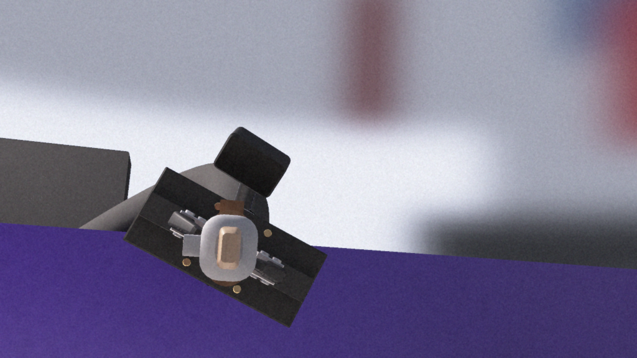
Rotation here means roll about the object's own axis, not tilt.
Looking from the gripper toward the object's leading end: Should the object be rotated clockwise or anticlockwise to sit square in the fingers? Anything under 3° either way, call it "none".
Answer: anticlockwise
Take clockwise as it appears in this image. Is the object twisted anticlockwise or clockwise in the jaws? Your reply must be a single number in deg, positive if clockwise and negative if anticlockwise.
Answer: -25
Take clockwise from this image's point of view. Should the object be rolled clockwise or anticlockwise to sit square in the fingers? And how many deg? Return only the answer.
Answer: 25° clockwise
